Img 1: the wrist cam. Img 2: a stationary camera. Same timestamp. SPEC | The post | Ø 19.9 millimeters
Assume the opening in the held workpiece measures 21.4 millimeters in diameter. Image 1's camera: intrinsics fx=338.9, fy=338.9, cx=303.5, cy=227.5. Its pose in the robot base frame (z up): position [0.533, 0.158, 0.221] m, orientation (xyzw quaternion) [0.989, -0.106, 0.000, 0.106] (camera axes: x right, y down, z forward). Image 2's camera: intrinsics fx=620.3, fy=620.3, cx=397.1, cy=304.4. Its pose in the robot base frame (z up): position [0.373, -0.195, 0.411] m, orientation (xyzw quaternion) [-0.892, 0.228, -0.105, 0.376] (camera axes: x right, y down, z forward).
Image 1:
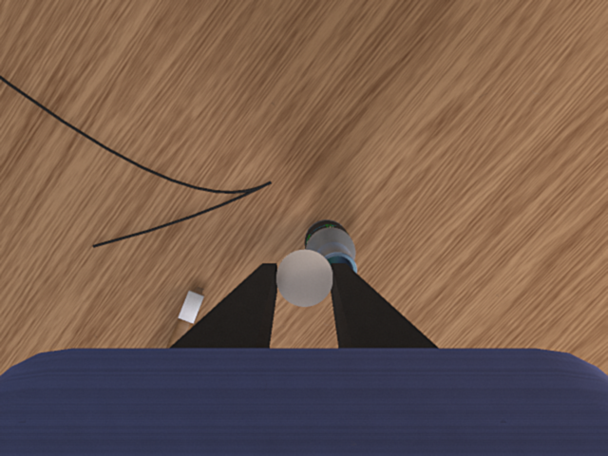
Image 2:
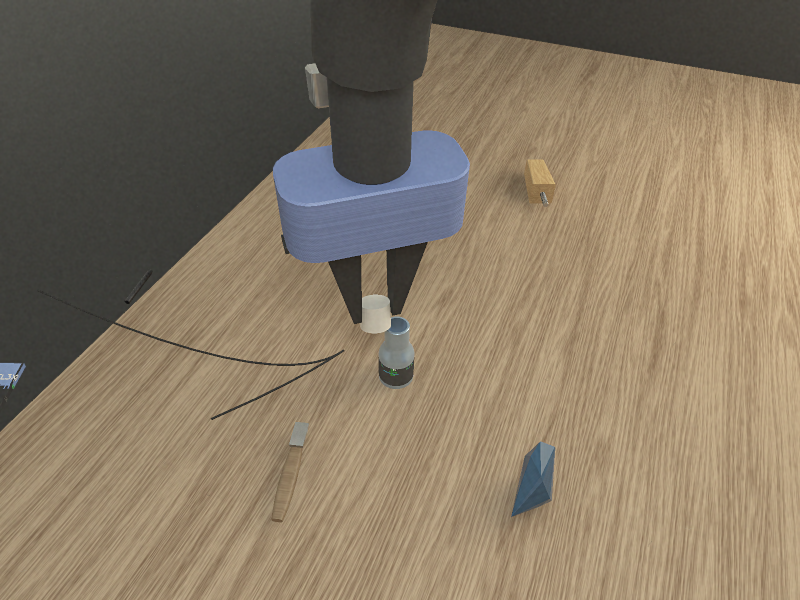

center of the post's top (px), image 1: (337, 271)
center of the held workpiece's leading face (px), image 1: (302, 274)
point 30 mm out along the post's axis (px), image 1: (346, 296)
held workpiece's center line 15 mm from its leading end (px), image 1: (304, 277)
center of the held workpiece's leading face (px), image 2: (375, 325)
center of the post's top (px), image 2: (397, 325)
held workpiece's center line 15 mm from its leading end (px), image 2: (374, 308)
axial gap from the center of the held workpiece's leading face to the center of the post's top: 4 mm
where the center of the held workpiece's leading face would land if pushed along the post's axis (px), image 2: (375, 329)
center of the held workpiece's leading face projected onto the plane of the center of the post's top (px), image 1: (302, 271)
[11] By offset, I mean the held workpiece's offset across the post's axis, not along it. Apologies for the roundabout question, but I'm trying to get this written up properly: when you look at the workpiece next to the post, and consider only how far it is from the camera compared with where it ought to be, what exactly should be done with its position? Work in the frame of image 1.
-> Move it farther from the camera
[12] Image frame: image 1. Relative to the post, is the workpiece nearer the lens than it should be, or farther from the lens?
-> Nearer
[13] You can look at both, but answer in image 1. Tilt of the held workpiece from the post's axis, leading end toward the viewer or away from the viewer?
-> away
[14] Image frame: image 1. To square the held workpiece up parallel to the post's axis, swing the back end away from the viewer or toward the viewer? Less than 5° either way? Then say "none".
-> away
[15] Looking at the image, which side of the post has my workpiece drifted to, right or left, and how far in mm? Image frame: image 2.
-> Left, 17 mm
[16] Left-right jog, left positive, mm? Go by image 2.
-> -17 mm
